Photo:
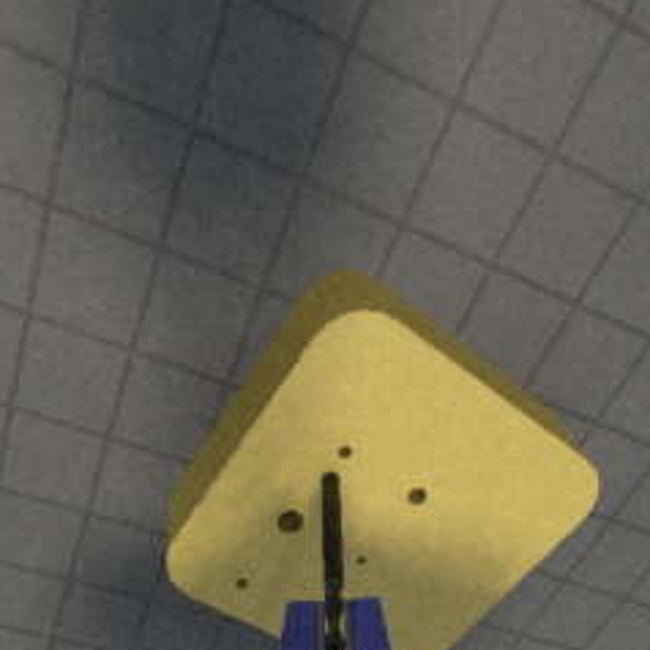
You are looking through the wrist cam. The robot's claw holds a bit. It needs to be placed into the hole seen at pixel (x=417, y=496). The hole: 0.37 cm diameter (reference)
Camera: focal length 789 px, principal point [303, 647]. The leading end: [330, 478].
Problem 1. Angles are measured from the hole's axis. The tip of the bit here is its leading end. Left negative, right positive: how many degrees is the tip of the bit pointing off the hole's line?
8.0°

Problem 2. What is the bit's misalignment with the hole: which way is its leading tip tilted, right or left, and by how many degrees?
Right, 8.0 degrees

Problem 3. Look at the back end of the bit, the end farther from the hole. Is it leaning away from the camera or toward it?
Away

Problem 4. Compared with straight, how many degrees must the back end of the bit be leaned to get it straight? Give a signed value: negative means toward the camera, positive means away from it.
-6.7°

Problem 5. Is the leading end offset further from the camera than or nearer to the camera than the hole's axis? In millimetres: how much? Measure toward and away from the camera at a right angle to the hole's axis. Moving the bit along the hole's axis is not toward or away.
10.8 mm nearer

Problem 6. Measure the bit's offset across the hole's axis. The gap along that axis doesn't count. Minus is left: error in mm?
-14.2 mm
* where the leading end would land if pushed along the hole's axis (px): [329, 474]
